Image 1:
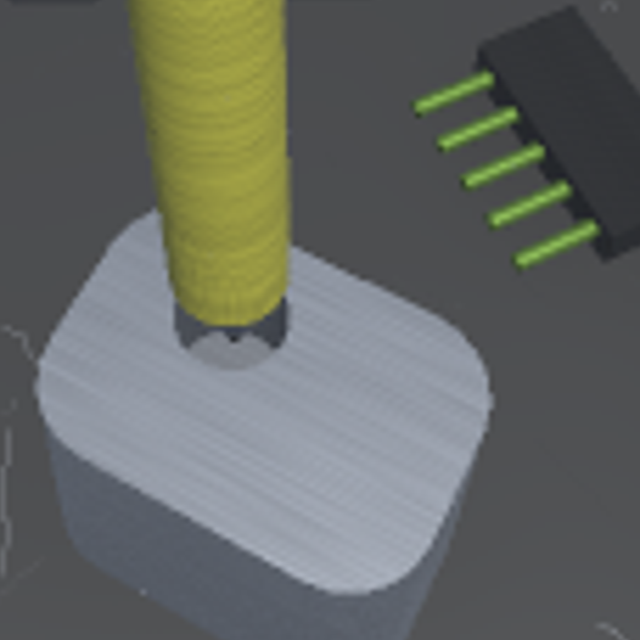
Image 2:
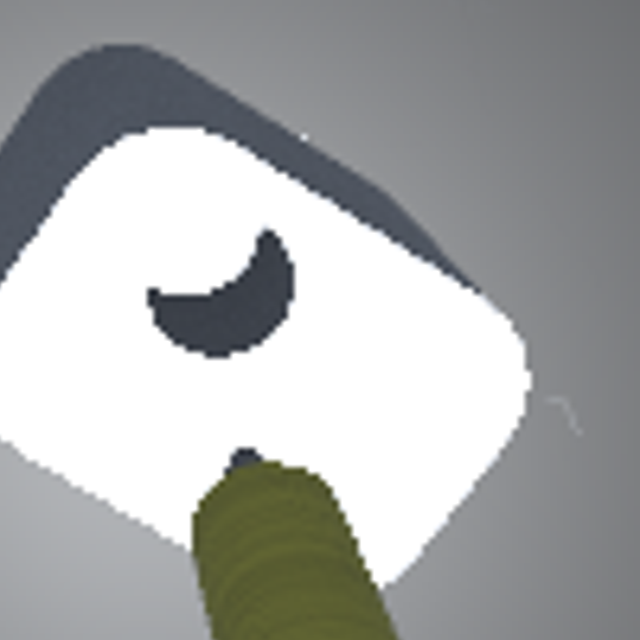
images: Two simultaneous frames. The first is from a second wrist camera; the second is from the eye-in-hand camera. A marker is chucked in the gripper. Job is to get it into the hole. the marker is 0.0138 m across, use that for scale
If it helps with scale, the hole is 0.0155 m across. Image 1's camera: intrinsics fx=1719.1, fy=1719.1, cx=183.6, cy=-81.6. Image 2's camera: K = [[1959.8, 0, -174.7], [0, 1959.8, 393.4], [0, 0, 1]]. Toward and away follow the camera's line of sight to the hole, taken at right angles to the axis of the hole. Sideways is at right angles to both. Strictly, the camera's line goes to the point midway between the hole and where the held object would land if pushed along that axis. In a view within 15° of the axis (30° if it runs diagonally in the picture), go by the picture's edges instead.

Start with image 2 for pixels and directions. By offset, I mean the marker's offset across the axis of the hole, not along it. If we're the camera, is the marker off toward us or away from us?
away from us

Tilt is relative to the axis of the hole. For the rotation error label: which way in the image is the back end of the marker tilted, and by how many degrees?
Left, 3°

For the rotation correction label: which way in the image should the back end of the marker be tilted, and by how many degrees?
Right, 3°

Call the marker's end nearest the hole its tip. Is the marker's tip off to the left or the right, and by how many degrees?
The right, 3°

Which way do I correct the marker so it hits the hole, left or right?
right

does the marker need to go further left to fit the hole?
no

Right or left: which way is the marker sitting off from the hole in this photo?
left
